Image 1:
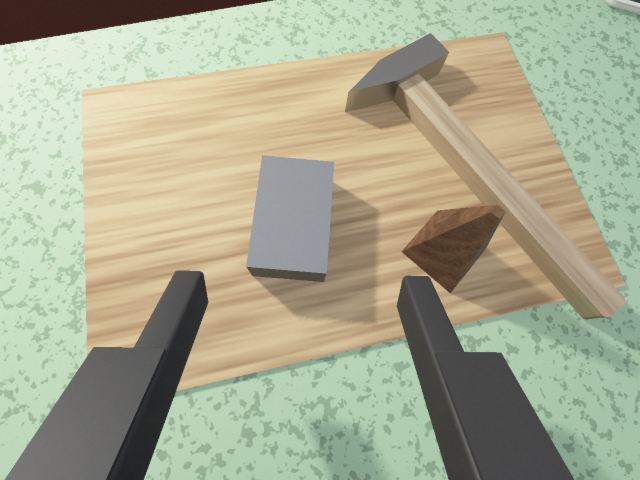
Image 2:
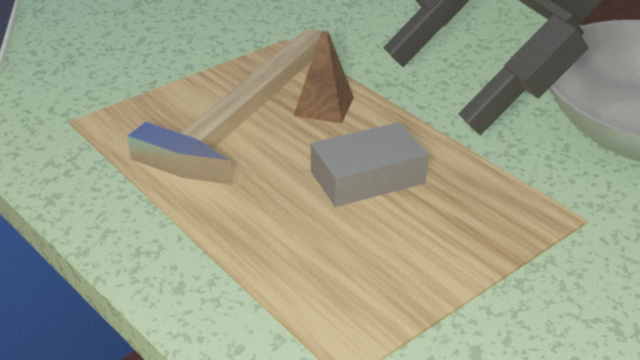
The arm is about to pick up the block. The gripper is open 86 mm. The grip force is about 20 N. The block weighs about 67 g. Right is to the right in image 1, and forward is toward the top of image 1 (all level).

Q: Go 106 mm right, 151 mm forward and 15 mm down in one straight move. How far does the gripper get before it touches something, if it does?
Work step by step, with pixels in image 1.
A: Path of the gripper's tip: (303, 290) to (475, 57)
Height above the table: 54 mm to 40 mm
After 45 mm, a finger hits the pyramid at (467, 222).
Answer: About 45 mm
